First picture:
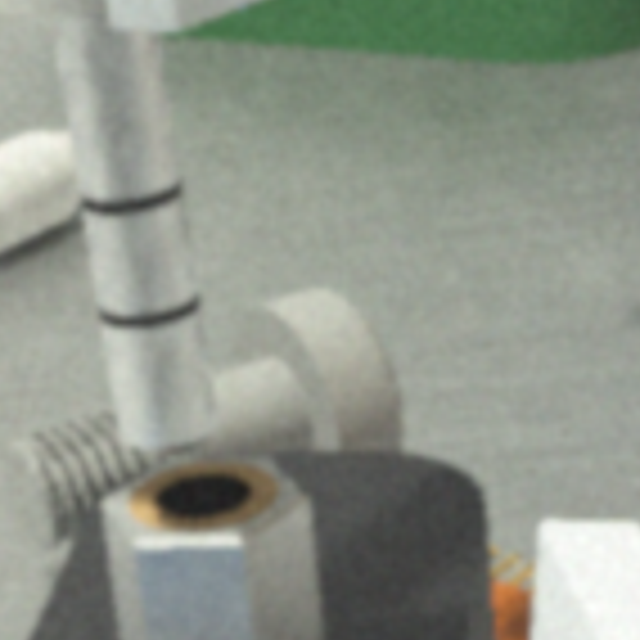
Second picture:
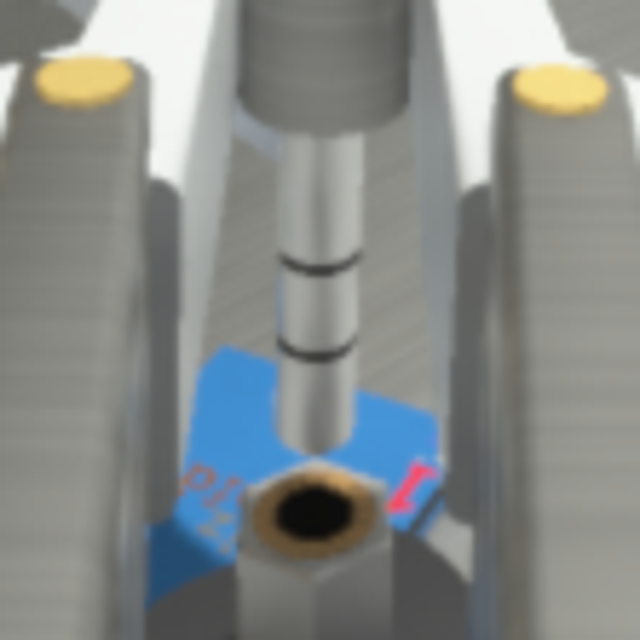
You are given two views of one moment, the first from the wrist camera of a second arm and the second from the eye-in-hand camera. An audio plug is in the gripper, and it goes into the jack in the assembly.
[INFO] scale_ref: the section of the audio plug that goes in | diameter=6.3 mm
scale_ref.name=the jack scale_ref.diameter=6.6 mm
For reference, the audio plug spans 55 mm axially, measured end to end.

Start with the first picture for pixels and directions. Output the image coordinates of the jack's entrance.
[203, 496]

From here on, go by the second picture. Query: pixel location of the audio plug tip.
[313, 437]

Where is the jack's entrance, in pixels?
[314, 513]

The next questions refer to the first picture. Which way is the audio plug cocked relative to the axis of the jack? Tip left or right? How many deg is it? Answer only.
right, 2 degrees

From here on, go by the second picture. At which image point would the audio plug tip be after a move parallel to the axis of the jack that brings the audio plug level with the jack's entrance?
[315, 492]

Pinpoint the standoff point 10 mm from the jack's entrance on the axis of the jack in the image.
[311, 402]

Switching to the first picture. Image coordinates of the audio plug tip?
[170, 441]

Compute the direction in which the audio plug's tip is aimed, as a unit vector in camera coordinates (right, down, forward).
[0.14, 0.94, 0.32]

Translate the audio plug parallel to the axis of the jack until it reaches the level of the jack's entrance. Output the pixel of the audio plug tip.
[179, 511]

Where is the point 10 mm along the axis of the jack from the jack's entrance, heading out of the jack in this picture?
[186, 357]

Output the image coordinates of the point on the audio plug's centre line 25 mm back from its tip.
[111, 66]

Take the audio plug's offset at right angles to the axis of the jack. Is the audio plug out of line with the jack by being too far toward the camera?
Yes

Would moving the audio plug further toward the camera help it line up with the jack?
No

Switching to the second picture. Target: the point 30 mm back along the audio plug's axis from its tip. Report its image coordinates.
[323, 95]
